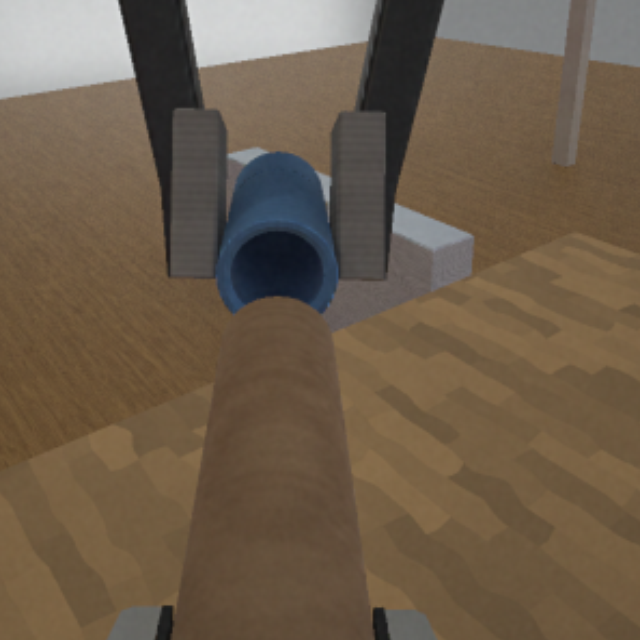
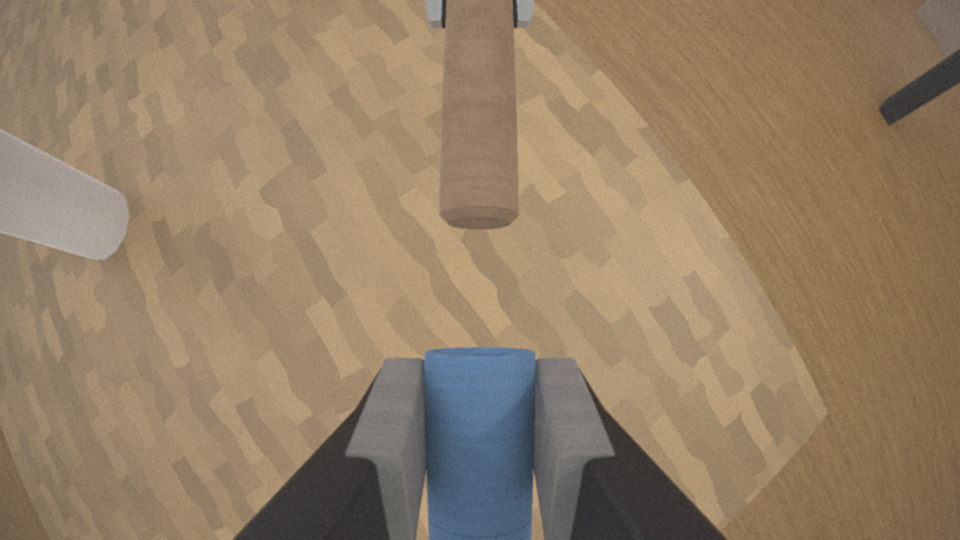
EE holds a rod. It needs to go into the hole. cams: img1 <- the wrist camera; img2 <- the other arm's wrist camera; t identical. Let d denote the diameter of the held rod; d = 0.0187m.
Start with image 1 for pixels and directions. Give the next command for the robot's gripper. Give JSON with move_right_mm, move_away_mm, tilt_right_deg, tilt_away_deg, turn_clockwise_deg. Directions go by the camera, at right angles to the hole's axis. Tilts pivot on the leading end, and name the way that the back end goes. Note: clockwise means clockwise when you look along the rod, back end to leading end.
{"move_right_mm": -0.2, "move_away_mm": 0.7, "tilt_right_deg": 0, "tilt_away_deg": 0, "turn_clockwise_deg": 0}
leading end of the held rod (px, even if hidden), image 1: (277, 342)
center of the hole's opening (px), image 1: (277, 277)
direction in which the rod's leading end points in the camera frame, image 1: [0.00, -0.32, 0.95]
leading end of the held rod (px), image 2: (479, 223)
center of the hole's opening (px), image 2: (480, 351)
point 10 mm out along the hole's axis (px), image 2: (480, 307)
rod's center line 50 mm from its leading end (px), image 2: (479, 43)
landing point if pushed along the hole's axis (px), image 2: (479, 351)
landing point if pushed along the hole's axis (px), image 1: (278, 274)
